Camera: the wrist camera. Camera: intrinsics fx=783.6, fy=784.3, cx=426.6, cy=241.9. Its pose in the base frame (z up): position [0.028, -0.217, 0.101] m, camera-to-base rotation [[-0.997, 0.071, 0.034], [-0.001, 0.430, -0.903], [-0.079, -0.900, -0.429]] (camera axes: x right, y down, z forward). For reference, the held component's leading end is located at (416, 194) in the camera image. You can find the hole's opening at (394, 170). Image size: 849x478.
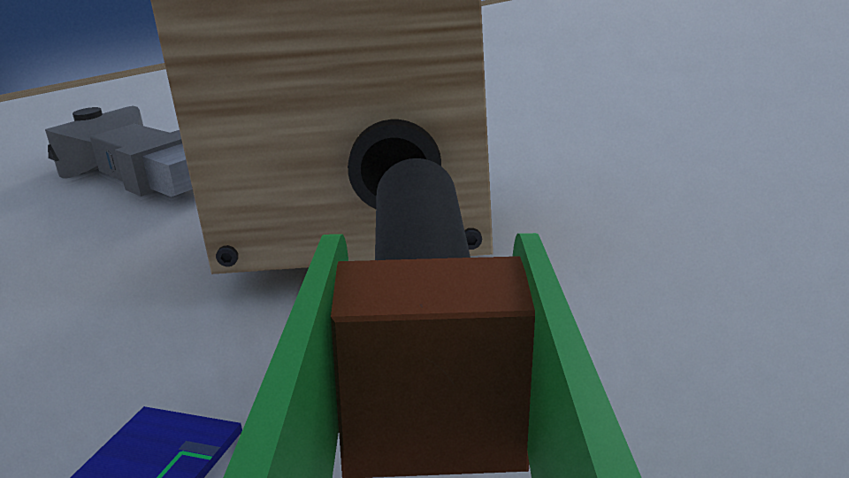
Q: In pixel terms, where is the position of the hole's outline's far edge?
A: (392, 201)
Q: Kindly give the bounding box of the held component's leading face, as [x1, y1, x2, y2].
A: [381, 161, 449, 225]
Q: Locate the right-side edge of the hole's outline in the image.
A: (428, 172)
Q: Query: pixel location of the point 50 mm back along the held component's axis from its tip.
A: (428, 322)
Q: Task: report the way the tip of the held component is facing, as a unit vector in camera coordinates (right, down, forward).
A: [-0.05, -0.43, 0.90]
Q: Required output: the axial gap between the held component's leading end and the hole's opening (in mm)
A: 30.4 mm
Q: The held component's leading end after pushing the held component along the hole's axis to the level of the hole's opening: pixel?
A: (417, 146)
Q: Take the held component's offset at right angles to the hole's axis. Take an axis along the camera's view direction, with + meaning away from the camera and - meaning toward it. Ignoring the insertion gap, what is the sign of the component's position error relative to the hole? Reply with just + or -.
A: -
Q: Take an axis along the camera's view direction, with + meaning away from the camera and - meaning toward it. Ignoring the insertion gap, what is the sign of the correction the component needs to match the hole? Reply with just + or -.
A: +
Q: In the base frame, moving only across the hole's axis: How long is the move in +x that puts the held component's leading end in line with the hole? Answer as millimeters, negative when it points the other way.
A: 6.1
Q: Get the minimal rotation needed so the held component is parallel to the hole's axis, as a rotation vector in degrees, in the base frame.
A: [0, 0, -3]
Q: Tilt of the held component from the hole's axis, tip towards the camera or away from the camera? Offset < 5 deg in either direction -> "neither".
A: neither
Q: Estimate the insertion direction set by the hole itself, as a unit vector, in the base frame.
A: [0.00, -1.00, 0.00]
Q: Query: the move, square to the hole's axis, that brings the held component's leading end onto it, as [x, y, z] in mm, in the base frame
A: [6.1, 0.0, -5.6]
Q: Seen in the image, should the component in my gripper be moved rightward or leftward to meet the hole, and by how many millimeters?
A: Leftward, 5.1 mm
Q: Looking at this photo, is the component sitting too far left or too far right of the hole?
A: It's sitting too far right.
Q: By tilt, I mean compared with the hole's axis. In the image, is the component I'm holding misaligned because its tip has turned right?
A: No
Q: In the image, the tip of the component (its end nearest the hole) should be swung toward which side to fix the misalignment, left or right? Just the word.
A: right
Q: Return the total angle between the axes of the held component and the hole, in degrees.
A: 3 deg
